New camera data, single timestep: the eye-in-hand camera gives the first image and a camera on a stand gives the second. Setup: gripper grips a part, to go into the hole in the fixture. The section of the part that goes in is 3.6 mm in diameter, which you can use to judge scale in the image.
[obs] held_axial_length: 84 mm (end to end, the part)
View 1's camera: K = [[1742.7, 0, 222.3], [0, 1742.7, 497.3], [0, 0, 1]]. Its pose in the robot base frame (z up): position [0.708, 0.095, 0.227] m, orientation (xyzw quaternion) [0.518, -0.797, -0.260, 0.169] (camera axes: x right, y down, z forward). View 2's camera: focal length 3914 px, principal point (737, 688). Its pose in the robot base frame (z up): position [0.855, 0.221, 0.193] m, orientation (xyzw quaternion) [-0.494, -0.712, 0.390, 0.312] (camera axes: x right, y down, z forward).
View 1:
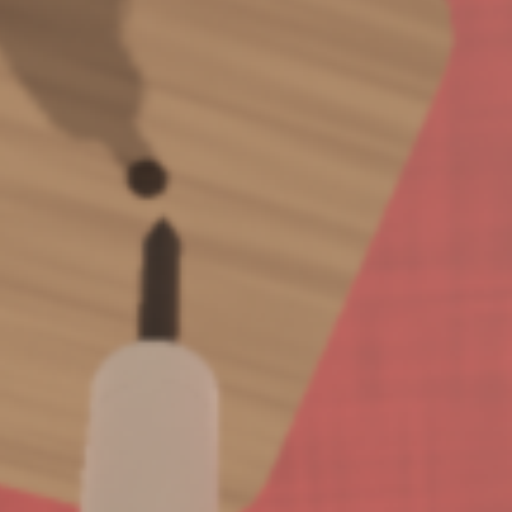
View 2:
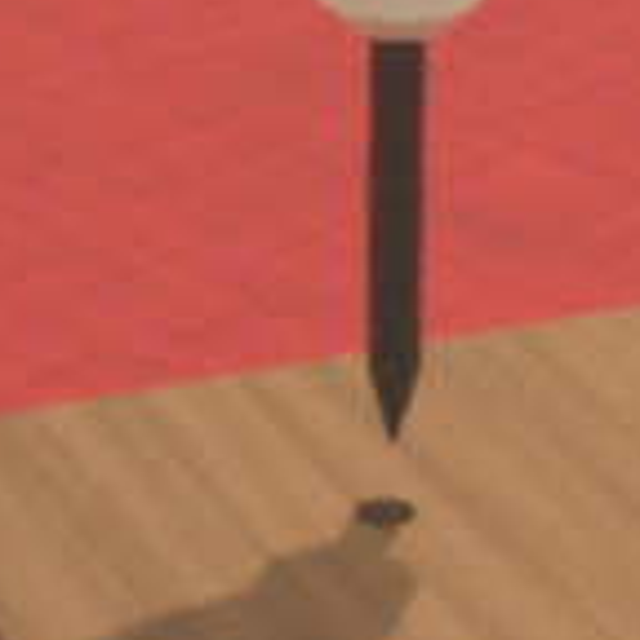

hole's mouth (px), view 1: (147, 179)
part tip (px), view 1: (163, 217)
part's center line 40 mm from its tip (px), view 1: (152, 455)
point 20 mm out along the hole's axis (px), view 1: (138, 279)
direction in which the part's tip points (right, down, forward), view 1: [-0.01, -0.59, 0.81]
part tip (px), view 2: (392, 441)
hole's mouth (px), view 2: (385, 512)
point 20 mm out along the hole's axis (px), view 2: (390, 235)
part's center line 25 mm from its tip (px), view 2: (397, 87)
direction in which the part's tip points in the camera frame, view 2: [-0.05, 0.87, 0.50]
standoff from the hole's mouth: 4 mm
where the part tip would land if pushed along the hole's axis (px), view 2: (392, 494)
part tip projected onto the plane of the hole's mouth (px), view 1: (164, 198)
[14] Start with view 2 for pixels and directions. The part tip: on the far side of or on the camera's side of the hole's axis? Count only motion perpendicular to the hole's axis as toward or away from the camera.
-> far side
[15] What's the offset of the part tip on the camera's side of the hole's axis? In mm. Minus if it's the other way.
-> -3
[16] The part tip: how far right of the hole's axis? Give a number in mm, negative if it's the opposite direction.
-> 0
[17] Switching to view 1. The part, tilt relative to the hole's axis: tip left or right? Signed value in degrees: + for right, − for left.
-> -0.3
